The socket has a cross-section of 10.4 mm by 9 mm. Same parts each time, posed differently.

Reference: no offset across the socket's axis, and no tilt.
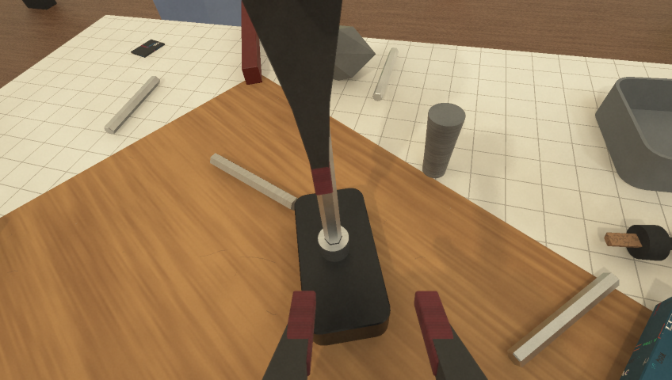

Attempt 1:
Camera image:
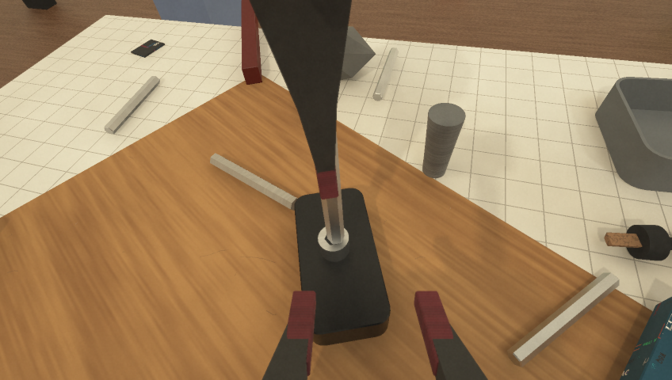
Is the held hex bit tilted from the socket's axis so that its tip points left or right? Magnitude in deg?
Left, 0.4 deg
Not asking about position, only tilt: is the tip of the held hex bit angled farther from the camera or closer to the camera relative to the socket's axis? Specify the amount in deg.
Farther, 1.8 deg
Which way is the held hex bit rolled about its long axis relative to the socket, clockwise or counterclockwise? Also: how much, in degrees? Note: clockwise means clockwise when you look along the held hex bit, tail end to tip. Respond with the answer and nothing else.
0.0 deg
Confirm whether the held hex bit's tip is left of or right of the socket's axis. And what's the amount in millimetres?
Right, 2 mm
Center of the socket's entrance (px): (333, 237)

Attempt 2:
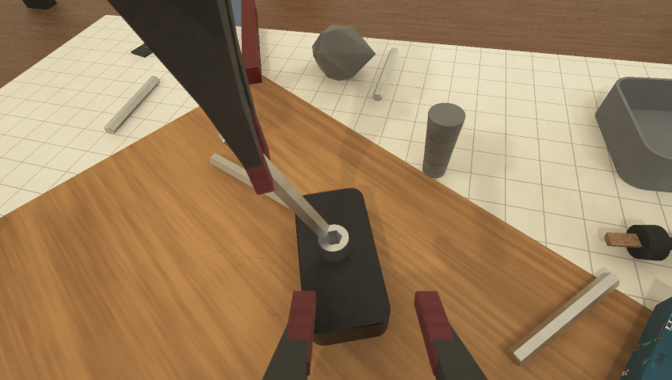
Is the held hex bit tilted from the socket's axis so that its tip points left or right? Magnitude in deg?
Right, 20.2 deg
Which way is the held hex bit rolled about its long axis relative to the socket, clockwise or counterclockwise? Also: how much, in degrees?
Counterclockwise, 0.4 deg
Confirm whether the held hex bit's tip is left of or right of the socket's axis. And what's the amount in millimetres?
Left, 5 mm
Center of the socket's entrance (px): (333, 237)

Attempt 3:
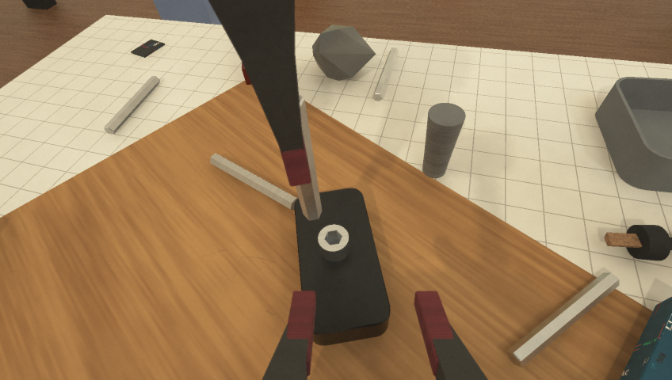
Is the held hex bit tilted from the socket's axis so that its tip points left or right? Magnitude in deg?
Left, 0.4 deg
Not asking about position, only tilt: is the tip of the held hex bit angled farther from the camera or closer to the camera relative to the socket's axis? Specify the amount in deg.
Farther, 10.9 deg
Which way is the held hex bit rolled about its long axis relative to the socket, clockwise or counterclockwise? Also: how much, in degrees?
Counterclockwise, 1.7 deg
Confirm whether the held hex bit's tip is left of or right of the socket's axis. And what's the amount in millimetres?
Left, 9 mm
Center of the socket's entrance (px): (333, 237)

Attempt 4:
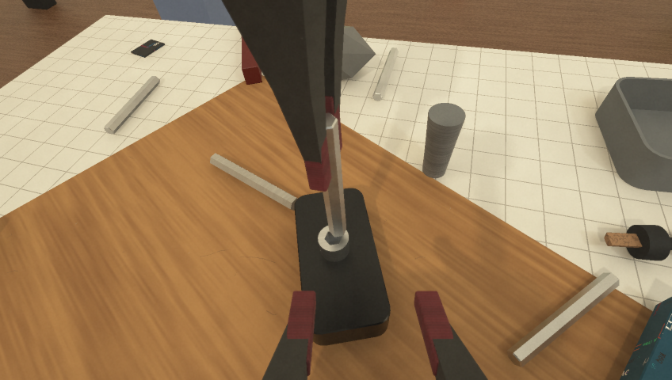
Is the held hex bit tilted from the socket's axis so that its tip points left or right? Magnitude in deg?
0.0 deg
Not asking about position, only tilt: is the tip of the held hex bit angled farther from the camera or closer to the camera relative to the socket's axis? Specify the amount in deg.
Farther, 2.7 deg
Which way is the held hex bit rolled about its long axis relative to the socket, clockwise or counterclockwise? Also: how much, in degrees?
Counterclockwise, 0.3 deg
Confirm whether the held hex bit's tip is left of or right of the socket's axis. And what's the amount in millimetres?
Right, 3 mm
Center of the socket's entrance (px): (333, 237)
